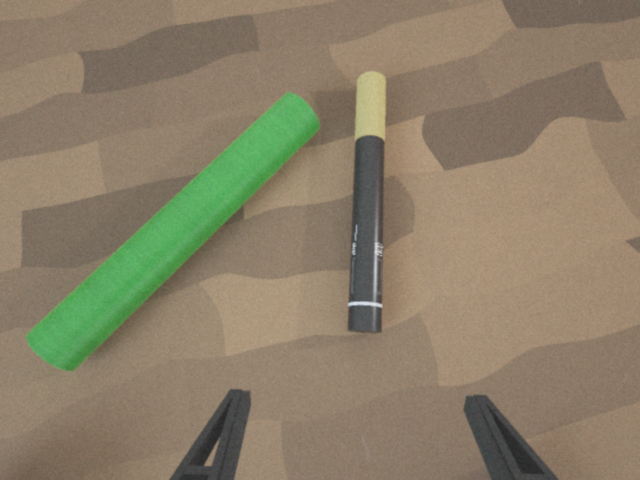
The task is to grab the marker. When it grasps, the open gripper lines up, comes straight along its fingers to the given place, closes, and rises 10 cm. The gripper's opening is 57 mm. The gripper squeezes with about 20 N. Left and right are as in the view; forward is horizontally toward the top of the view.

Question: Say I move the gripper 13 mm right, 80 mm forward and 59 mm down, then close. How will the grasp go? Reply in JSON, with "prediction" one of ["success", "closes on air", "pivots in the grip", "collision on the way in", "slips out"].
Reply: {"prediction": "closes on air"}
